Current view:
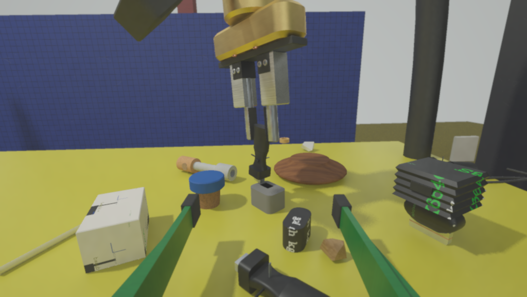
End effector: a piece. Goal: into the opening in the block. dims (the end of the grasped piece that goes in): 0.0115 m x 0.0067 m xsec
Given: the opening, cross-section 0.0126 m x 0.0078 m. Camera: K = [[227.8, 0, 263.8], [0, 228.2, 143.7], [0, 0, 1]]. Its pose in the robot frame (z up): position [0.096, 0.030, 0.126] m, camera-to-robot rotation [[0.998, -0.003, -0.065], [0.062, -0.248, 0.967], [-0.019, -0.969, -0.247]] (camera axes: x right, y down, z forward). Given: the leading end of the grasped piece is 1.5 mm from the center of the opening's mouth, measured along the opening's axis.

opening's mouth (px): (266, 185)
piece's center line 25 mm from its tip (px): (260, 160)
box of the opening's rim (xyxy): [260, 182, 273, 188]
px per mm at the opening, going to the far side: 0.4
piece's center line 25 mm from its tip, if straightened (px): (258, 159)
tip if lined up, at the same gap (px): (266, 184)
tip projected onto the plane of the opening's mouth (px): (259, 181)
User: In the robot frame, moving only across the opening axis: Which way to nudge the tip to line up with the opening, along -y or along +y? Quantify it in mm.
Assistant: Can't tell exactly from this view: somewhere between 12.0 mm -y and 1.0 mm -y. A closer look or another angle would help.
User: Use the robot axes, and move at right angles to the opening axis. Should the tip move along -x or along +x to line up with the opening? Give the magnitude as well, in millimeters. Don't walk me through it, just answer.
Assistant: +x, 9.1 mm
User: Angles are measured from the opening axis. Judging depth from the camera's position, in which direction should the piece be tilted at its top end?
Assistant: Away from the camera's position
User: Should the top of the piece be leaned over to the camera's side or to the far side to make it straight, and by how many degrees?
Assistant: To the far side, 6 degrees.
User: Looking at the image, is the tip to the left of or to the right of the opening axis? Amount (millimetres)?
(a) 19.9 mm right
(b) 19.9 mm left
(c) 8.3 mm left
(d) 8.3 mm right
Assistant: c
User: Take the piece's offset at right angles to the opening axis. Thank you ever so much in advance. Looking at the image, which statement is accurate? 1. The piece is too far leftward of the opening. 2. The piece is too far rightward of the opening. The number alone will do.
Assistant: 1
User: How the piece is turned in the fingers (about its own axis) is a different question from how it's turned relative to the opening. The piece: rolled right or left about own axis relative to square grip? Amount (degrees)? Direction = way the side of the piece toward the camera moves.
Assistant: Hard to tell from this view: somewhere between 41° left and 6° right. I'd look again from closer, or from another side.
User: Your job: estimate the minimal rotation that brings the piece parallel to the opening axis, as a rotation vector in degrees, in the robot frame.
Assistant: [-5, -5, 0]
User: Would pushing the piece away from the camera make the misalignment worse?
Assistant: Yes
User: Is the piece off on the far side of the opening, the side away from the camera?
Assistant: Yes
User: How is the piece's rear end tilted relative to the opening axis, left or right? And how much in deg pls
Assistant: right, 4°
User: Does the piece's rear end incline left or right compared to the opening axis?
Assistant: right
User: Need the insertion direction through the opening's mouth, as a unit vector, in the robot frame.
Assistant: [0.00, 0.00, -1.00]
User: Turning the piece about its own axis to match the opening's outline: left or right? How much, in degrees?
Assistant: Hard to tell from this view: probably between 33° left and 13° right. A closer look or another angle would help.
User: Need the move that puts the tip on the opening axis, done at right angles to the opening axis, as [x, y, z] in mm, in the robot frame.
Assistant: [9.1, -9.2, 0.0]
